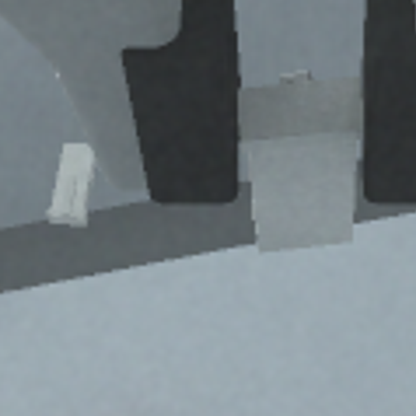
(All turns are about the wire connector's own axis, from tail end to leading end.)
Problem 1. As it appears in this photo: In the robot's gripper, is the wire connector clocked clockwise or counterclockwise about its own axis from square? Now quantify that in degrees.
counterclockwise, 7°
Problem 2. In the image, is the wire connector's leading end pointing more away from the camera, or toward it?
away
